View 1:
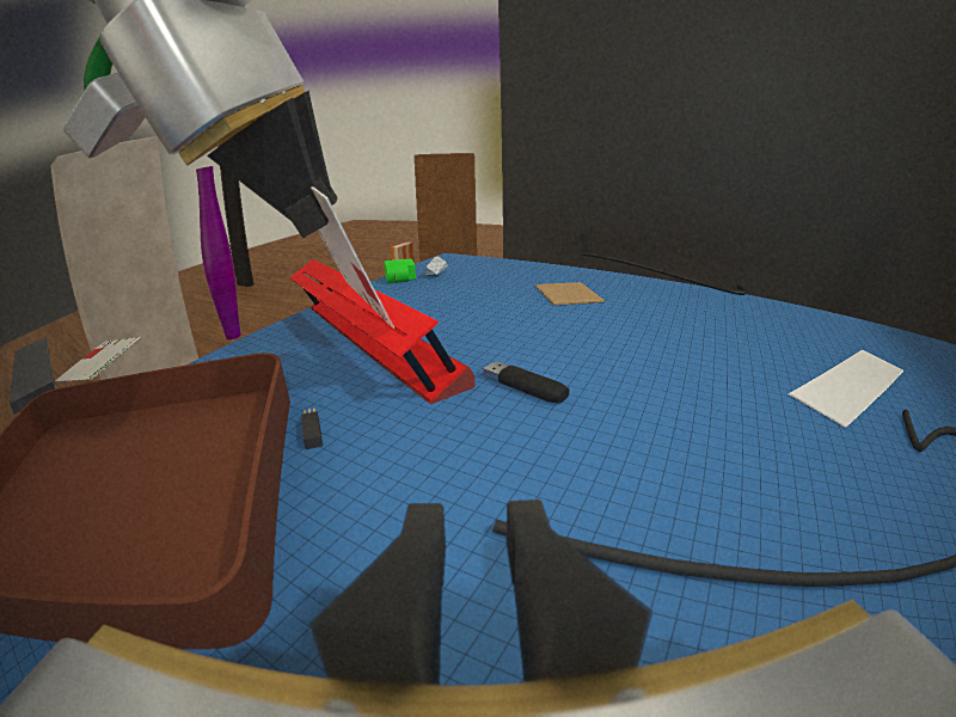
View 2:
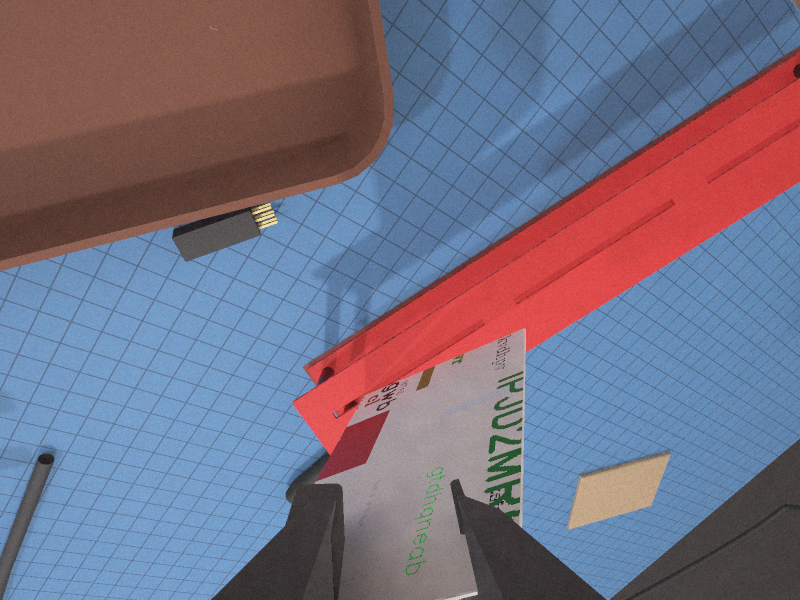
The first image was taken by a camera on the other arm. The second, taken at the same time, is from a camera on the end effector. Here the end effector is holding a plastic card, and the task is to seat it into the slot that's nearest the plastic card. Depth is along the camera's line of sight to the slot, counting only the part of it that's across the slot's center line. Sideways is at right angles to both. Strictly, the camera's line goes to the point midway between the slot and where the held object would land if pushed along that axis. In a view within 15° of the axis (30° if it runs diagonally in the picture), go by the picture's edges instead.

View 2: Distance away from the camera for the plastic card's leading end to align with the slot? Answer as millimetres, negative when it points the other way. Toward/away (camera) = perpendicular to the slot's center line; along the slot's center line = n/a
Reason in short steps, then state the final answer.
View 2: tip at (440, 364), slot at (407, 369)
View 1: tip at (368, 303), slot at (382, 321)
Let g be the gap along the axis, d the offset away from view 2's camera, and s the offset to the right in view 2
s ≈ 9.9 mm
In view 2 it looks -0.1 mm out along the axis: 0.31 g + 0.95 d - 0.09 s = -0.1
In view 1 it looks 12.6 mm out along the axis: 0.88 g - 0.07 d + 0.47 s = 12.6
Solving: g = 8.9 mm, d = -2.1 mm
=> 2.1
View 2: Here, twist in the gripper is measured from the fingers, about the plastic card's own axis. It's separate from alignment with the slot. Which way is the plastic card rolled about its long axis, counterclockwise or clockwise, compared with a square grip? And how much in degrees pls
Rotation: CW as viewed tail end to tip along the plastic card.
29° counterclockwise
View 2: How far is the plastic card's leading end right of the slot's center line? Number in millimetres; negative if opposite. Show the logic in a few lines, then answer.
Tip at (440, 364), slot at (407, 369)
Gap along the axis ≈ 8.8 mm
Pushed straight in, it lands at (437, 356)
Its miss has a component of 31.9 px right
Scale that way ≈ 3.23 px/mm
Offset = 31.9 / 3.23 = 9.9 mm
=> 9.9
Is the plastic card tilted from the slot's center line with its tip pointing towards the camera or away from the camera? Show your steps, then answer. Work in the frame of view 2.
Tip at (440, 364)
50 mm back along its center line: (404, 471)
If it were straight, that would be at (465, 438)
The difference has a component of 24.3 px away from the camera
At about 4.51 px/mm, that's 24.3 / 4.51 = 5.4 mm
Its tail end leans asin(5.4 / 50) = 6° that way, so its tip points towards the camera
=> Towards
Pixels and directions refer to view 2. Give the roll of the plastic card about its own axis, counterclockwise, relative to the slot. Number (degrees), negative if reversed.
-4
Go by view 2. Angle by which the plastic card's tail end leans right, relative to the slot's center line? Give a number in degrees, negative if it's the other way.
-16
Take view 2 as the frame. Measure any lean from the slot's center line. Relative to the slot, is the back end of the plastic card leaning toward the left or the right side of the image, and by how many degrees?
Toward the left side, 16 degrees
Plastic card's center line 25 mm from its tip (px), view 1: (352, 273)
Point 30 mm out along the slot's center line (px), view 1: (354, 279)
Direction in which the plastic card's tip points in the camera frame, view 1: [0.18, 0.55, 0.82]
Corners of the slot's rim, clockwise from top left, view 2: (332, 413), (481, 319), (485, 325), (336, 418)
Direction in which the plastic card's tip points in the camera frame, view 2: [0.22, -0.34, 0.92]
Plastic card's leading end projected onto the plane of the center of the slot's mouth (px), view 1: (376, 314)
